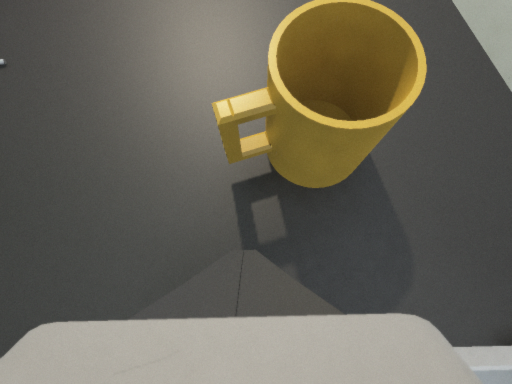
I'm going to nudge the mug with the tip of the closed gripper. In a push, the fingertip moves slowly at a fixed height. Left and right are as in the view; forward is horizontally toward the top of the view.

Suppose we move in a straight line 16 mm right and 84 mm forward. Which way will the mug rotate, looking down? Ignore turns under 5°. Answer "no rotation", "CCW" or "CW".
CW

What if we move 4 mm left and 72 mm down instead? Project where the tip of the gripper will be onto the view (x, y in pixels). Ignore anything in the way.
[244, 265]

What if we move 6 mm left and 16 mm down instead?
[232, 260]

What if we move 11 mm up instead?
[242, 256]

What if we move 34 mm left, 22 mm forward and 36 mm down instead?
[182, 220]

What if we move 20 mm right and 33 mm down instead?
[288, 262]

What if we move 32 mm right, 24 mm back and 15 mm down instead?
[322, 320]

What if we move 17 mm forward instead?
[244, 214]

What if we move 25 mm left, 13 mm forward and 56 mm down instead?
[206, 241]
